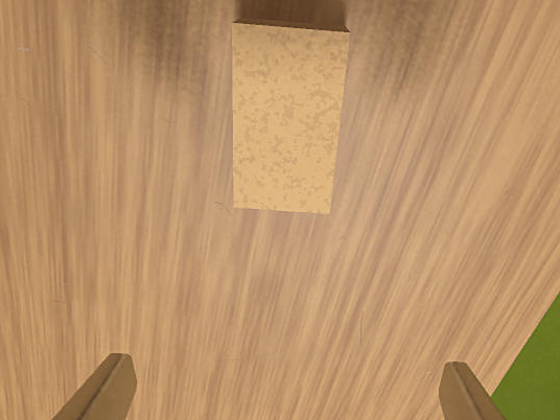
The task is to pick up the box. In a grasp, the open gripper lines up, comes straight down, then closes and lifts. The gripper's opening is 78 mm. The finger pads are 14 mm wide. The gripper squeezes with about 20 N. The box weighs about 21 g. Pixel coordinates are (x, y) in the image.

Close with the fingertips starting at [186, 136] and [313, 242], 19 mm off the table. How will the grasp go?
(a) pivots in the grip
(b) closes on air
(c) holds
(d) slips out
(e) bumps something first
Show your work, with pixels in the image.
Way in: clear.
The fingers overlap it by 6 mm from their tips.
They meet a corner or a slope.
That's too steep for friction to hold.
Answer: d
